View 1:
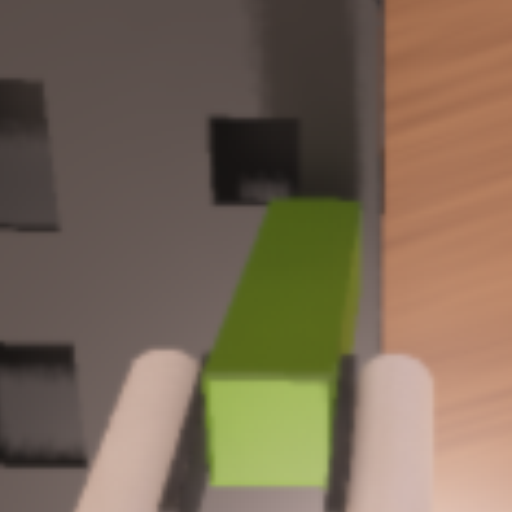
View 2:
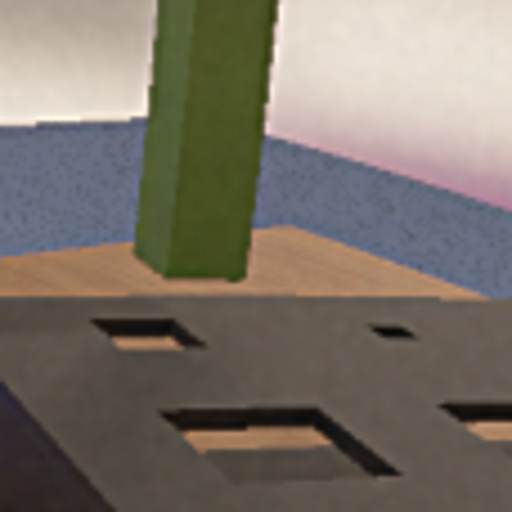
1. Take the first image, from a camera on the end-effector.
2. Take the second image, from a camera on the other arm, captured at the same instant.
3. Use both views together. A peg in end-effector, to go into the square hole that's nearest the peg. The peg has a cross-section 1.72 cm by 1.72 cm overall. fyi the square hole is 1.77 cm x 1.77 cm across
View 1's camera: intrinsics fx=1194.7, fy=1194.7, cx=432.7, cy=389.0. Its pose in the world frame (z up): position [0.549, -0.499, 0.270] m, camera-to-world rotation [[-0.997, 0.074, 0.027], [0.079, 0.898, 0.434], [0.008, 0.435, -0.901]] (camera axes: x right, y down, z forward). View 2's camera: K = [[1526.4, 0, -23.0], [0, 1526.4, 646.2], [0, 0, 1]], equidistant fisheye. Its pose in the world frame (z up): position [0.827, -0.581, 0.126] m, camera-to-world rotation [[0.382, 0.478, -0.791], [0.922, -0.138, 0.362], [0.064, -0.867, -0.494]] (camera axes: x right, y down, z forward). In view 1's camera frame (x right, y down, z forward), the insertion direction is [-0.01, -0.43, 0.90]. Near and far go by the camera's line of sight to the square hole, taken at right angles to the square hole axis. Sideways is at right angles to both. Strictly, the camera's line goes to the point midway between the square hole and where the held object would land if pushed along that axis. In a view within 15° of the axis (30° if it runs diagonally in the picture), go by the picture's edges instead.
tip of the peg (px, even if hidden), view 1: [317, 241]
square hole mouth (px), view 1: [254, 162]
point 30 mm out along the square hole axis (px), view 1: [232, 208]
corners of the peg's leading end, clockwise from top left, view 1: [276, 201], [357, 203], [357, 279], [278, 278]
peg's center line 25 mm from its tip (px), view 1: [306, 287]
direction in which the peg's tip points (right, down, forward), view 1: [-0.01, -0.43, 0.90]
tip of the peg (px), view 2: [188, 270]
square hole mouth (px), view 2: [148, 333]
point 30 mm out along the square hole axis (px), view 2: [164, 179]
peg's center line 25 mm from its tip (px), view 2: [202, 148]
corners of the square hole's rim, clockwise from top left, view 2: [88, 319], [172, 318], [209, 347], [122, 349]
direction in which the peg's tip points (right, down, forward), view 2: [-0.06, 0.87, 0.49]
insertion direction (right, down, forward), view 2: [-0.06, 0.87, 0.49]
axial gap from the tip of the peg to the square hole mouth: 0.0087 m
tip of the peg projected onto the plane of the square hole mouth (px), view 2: [183, 312]
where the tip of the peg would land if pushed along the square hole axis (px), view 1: [320, 227]

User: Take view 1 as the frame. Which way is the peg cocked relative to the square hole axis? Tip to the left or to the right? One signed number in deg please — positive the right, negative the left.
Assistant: 0.0

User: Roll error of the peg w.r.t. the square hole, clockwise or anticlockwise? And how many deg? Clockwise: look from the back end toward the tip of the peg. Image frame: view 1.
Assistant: 0.1 degrees clockwise

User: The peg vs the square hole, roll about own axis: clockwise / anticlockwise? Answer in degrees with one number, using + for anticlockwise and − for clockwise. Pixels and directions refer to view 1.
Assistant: -0.1

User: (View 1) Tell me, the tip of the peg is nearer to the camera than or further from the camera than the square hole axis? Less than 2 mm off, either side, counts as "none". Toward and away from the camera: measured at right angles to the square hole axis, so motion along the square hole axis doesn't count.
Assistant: further

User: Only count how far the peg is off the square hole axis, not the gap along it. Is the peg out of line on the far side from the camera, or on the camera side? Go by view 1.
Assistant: On the far side from the camera, 7.8 mm.

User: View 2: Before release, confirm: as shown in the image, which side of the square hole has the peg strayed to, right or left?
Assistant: Right
